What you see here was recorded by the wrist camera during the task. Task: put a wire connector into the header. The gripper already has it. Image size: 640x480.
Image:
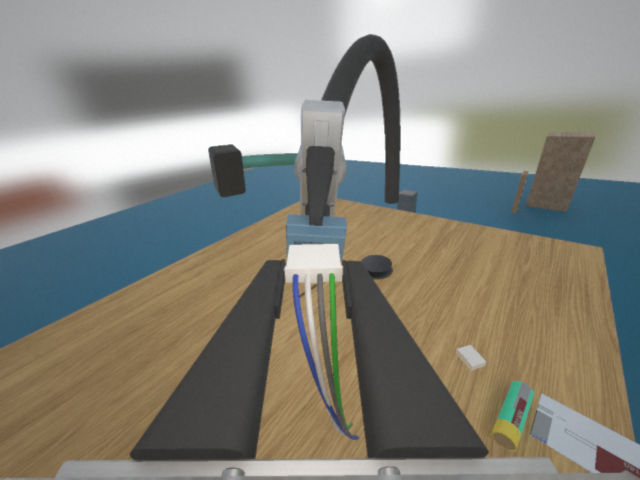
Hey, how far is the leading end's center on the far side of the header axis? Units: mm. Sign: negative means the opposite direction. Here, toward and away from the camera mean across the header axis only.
-13.6
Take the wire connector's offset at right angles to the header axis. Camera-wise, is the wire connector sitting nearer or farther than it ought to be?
nearer
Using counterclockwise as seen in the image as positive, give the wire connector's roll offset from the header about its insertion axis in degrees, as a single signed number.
4
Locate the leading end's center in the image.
[314, 250]
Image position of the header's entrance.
[315, 247]
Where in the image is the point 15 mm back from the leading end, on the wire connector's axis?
[313, 267]
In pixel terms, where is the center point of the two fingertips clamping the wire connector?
[313, 265]
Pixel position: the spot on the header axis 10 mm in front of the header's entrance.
[314, 257]
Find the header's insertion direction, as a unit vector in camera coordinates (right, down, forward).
[0.03, -0.57, 0.82]
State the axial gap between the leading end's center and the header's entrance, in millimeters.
20.9 mm
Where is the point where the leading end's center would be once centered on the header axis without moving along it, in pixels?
[313, 268]
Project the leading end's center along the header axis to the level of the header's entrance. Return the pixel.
[315, 230]
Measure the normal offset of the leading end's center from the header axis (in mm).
13.6 mm
